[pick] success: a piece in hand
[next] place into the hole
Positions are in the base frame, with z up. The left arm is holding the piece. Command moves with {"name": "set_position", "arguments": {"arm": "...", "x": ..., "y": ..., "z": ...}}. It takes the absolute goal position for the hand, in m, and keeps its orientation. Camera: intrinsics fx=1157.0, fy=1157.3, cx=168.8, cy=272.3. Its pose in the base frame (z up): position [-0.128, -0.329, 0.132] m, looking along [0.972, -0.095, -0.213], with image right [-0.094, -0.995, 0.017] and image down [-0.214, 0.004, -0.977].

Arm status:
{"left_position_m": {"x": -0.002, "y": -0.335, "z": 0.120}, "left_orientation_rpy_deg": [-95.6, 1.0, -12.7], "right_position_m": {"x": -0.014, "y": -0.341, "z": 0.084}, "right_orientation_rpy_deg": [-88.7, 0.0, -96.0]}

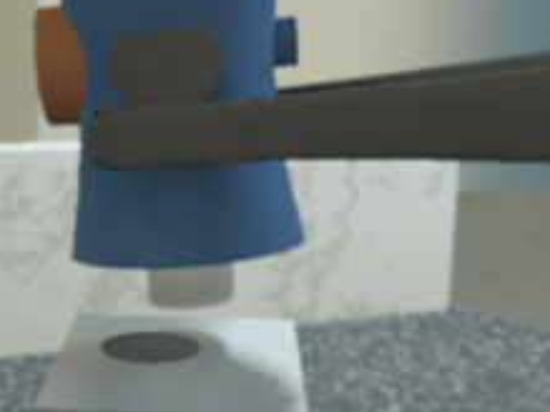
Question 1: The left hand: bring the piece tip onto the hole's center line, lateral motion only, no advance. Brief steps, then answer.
Now at {"x": -0.002, "y": -0.335, "z": 0.120}
Move by {"x": -0.007, "y": 0.005, "z": 0.000}
x: -0.002 - 0.007 = -0.009
y: -0.335 + 0.005 = -0.330
z: 0.120 + 0.000 = 0.120
=> {"name": "set_position", "arguments": {"arm": "left", "x": -0.009, "y": -0.330, "z": 0.120}}

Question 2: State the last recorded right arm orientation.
[-88.7, 0.0, -96.0]

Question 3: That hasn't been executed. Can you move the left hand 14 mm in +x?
{"name": "set_position", "arguments": {"arm": "left", "x": 0.012, "y": -0.335, "z": 0.120}}
